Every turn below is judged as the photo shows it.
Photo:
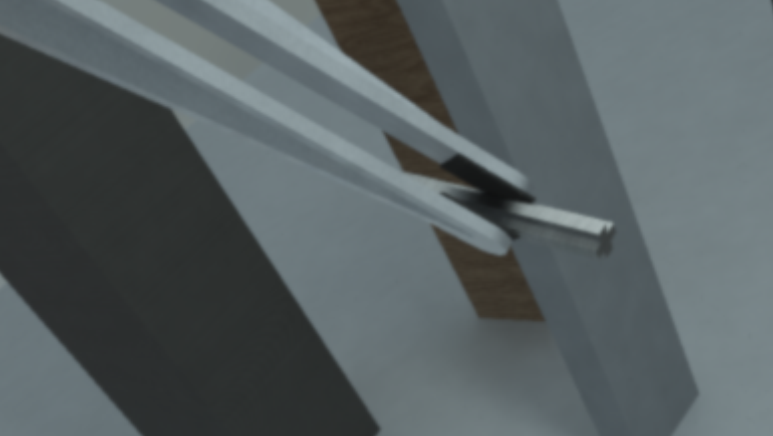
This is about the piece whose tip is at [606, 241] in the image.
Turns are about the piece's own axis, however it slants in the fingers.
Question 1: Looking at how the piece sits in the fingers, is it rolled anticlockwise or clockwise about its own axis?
clockwise
